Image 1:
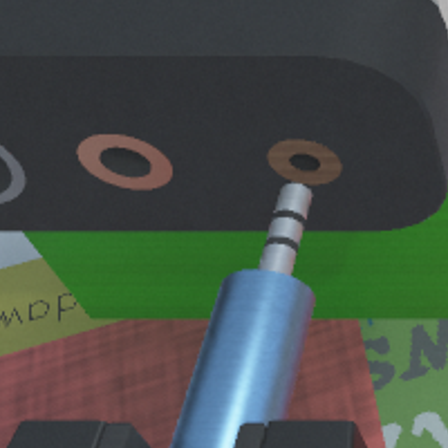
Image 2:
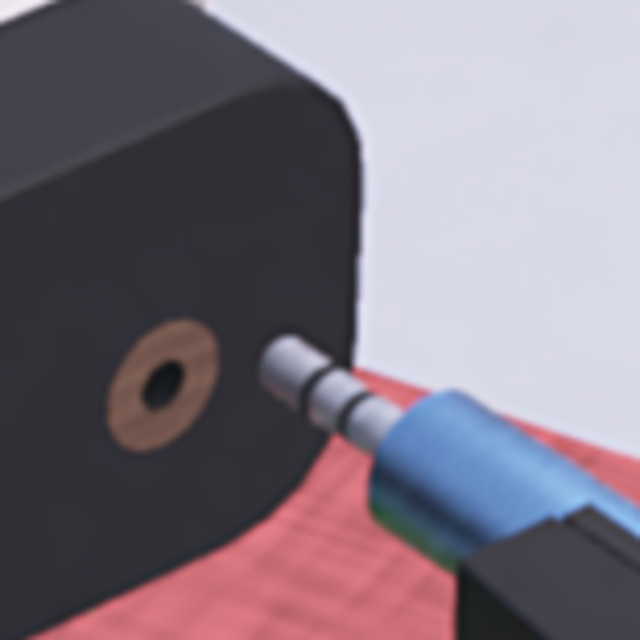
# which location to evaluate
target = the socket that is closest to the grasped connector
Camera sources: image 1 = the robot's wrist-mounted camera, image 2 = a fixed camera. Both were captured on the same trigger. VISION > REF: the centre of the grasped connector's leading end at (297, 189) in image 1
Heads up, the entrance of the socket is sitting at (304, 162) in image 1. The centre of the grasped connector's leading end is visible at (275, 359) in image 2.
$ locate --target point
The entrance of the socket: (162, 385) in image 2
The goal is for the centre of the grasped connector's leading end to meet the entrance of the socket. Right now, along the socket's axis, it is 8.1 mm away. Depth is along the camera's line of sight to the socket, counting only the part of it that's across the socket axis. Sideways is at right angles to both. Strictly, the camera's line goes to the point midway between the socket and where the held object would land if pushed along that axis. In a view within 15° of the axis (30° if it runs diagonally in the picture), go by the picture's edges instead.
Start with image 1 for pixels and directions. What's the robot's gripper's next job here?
Shift the grasped connector 6 mm away from the viewer. Then push it straight in.
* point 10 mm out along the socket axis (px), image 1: (286, 228)
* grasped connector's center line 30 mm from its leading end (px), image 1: (228, 437)
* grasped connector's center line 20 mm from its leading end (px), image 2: (491, 506)
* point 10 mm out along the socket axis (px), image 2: (265, 456)
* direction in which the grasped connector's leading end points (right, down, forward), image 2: [-0.62, -0.53, 0.58]
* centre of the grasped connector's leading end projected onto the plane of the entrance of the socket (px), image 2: (191, 303)
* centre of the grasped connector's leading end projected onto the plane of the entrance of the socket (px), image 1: (312, 135)
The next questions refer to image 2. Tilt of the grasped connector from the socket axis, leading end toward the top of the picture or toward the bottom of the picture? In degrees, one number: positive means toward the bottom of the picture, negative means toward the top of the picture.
-0.1
